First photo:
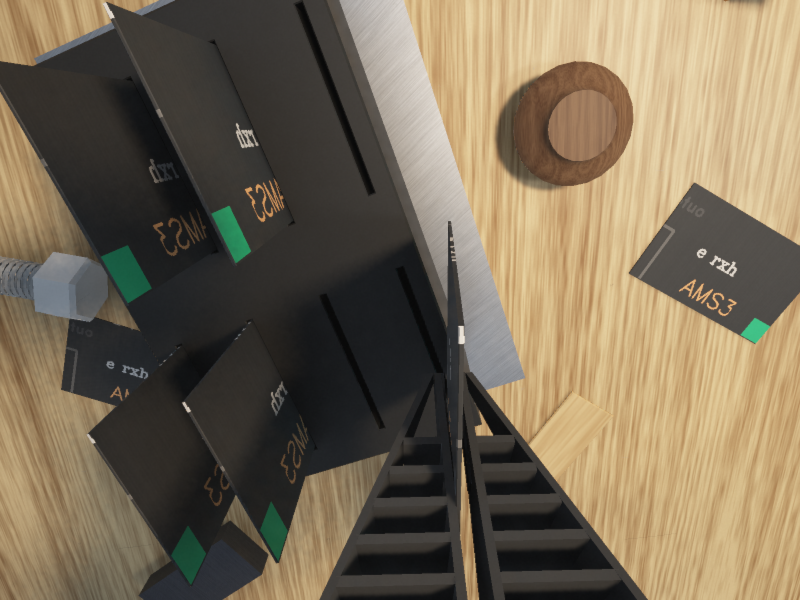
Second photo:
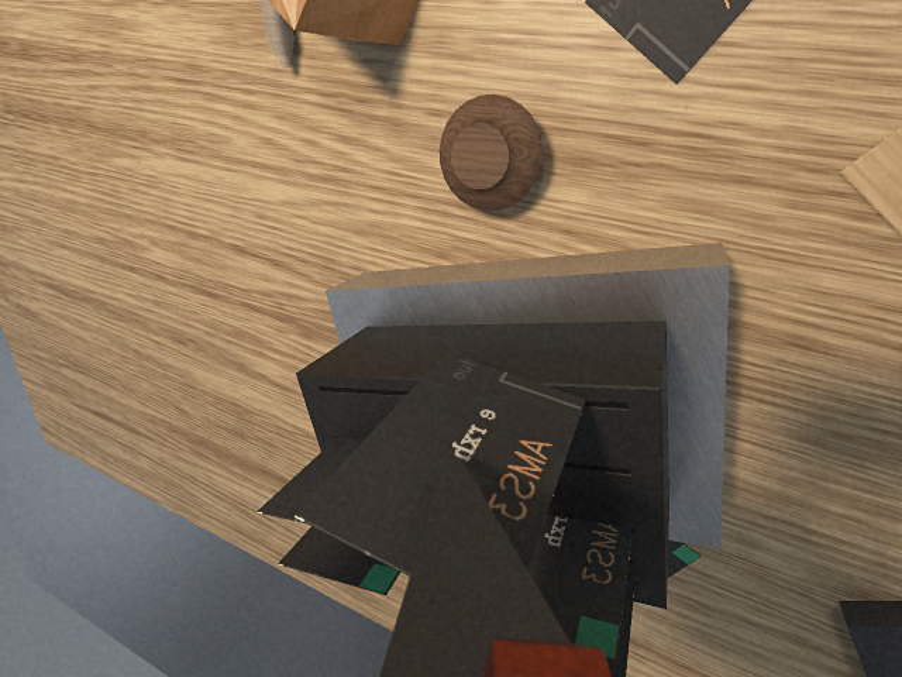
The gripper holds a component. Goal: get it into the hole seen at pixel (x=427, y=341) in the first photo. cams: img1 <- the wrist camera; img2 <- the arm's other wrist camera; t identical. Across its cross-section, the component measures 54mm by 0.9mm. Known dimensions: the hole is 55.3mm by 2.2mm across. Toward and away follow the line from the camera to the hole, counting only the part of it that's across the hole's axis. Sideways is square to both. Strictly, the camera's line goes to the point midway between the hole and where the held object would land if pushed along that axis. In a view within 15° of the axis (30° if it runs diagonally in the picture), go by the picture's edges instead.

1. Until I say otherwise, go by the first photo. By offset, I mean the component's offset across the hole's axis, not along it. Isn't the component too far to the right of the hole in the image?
Yes
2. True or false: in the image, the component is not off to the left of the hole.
True
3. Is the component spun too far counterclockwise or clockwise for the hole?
Clockwise
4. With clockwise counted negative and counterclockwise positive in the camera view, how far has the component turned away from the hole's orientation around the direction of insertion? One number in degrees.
-19°
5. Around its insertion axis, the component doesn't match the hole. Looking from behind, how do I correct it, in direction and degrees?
Counter-clockwise by 19°
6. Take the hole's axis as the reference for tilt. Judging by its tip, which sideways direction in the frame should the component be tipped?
Left
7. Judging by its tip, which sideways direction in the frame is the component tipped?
Right
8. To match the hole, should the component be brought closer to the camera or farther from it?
Farther
